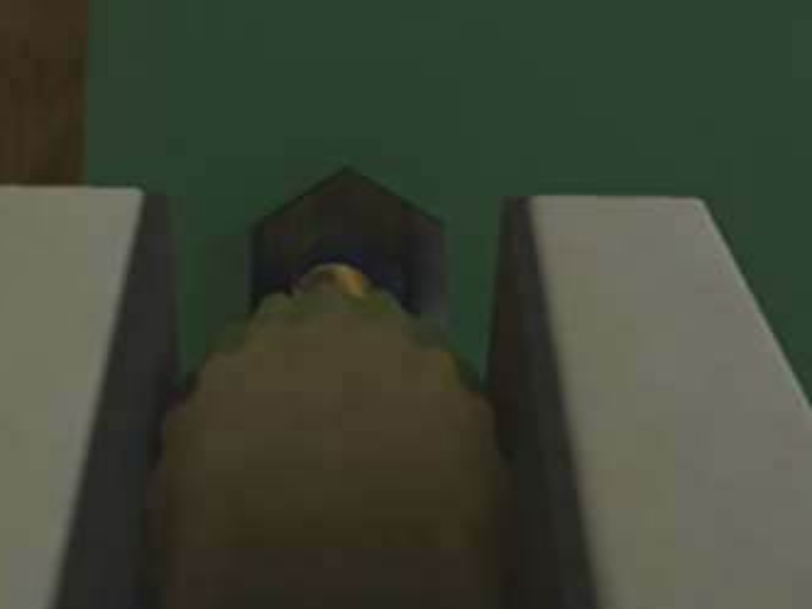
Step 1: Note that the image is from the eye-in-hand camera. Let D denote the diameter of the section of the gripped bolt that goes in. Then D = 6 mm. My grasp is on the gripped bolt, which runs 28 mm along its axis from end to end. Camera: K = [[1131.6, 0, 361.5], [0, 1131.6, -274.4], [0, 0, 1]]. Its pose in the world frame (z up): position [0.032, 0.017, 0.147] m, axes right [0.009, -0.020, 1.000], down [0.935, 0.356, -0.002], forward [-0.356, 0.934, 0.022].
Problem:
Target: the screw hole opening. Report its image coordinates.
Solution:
(348, 289)

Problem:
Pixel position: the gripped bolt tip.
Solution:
(334, 314)

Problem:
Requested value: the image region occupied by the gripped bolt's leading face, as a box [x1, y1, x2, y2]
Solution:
[287, 264, 381, 365]

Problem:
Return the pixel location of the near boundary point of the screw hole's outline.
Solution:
(347, 231)

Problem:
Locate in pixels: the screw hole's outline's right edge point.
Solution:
(403, 288)

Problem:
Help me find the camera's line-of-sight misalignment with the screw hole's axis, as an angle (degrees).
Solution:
15.4°

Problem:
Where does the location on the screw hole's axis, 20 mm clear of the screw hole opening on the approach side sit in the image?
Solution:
(352, 412)

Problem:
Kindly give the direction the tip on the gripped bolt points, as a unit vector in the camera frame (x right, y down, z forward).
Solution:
[-0.02, 0.23, 0.97]

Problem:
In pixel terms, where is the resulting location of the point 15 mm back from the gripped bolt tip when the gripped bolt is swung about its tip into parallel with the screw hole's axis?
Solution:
(333, 412)

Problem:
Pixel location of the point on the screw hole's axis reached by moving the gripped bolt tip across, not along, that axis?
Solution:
(349, 313)

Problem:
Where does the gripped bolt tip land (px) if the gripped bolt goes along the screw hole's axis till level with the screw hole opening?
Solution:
(334, 290)

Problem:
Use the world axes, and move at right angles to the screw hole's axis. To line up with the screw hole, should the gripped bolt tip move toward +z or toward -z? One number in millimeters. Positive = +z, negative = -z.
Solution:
0.9

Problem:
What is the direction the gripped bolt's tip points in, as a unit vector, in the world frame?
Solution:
[-0.13, 0.99, 0.00]

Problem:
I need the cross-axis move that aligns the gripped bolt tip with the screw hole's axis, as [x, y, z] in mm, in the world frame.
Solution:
[0.0, 0.0, 0.9]

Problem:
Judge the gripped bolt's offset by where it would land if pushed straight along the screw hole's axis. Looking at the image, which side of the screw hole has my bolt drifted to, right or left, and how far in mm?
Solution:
Left, 0.9 mm

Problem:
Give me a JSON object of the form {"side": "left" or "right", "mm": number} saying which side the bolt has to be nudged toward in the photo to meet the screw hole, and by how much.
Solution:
{"side": "right", "mm": 0.9}

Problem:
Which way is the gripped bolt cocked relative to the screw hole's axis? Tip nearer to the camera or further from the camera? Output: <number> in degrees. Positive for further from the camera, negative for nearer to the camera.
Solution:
2.2

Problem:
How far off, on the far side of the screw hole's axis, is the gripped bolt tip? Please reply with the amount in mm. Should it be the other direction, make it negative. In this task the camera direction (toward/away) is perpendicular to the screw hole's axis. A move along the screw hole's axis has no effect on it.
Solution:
0.0
